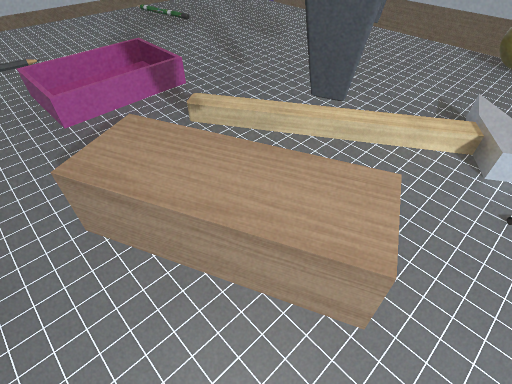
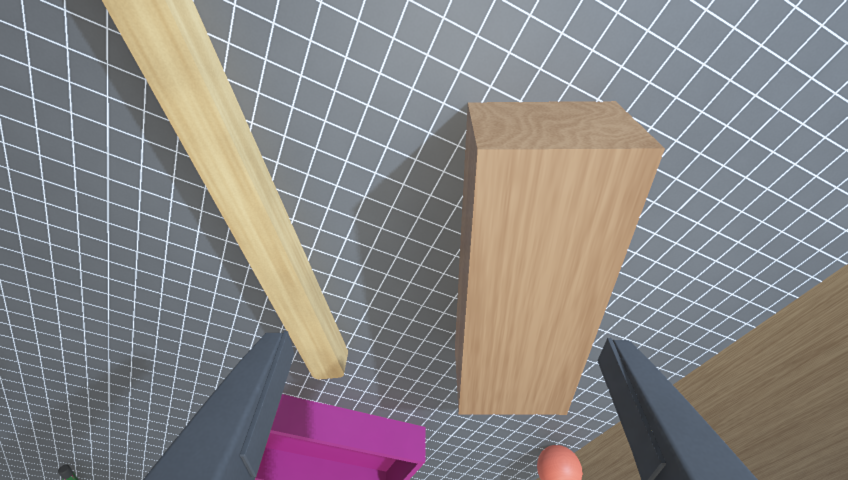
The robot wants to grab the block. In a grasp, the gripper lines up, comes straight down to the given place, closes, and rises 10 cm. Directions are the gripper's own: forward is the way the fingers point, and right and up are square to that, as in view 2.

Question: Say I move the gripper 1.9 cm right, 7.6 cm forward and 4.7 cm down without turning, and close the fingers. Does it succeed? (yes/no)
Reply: no

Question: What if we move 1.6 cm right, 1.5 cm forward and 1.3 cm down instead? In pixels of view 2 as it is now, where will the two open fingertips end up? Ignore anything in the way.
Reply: (360, 332) and (626, 337)

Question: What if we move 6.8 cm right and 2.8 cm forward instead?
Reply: (519, 279) and (778, 284)

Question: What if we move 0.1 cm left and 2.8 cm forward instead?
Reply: (312, 273) and (571, 279)

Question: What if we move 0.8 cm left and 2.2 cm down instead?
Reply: (277, 387) and (555, 393)
